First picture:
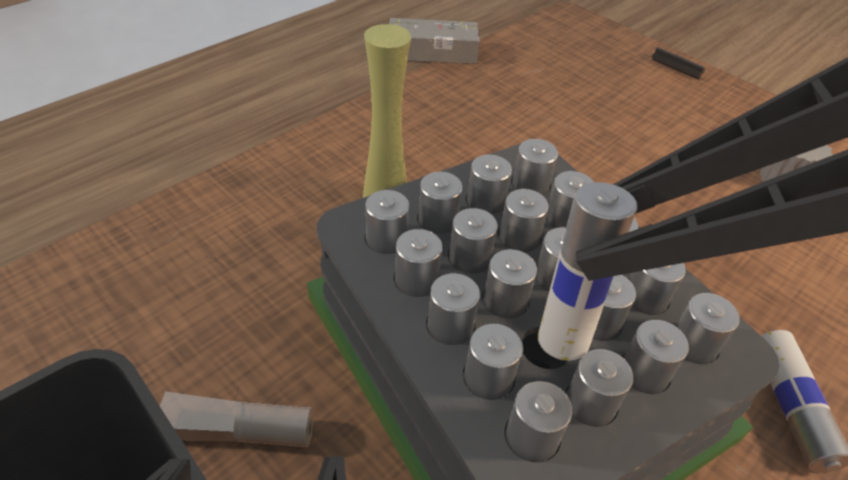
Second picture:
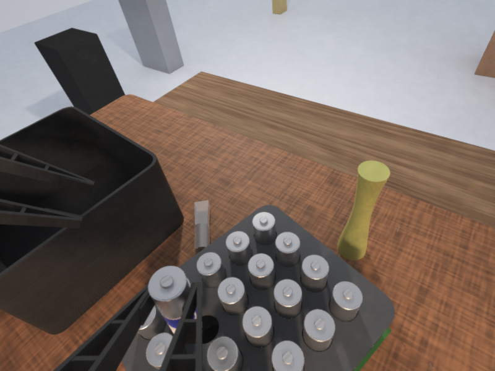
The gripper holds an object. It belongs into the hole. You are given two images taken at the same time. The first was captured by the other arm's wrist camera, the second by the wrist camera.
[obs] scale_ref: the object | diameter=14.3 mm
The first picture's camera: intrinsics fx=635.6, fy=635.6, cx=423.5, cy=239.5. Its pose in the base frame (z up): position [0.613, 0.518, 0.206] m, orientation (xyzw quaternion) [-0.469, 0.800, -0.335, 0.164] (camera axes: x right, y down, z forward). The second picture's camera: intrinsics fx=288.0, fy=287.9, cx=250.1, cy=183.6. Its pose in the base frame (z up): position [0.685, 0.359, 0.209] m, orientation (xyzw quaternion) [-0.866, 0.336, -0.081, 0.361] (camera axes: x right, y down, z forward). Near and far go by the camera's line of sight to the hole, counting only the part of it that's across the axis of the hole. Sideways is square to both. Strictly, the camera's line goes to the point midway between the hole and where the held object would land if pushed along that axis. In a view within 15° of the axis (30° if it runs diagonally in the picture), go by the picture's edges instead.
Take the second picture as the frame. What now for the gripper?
Swing the object's rear end 6 deg to the left, pivoting on its tip. Shift the object 5.5 mm to the right and 2.8 mm toward the top of the picture. Then slide it straight in.
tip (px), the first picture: (563, 341)
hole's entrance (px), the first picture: (546, 347)
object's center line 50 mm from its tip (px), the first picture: (606, 199)
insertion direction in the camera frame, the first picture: [-0.05, 0.69, 0.72]
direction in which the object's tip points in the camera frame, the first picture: [-0.06, 0.76, 0.65]
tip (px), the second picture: (188, 326)
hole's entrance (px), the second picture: (204, 327)
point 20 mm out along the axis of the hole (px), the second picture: (195, 314)
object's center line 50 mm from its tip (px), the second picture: (167, 282)
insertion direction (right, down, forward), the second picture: [0.10, 0.68, 0.73]
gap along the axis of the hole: 11.9 mm
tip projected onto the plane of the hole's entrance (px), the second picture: (194, 334)
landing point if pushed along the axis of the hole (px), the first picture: (554, 364)
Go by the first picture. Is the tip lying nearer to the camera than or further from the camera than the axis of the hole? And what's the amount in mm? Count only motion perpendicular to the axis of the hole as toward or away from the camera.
nearer, 4.7 mm
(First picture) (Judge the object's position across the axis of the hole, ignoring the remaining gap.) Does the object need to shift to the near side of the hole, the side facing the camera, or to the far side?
far
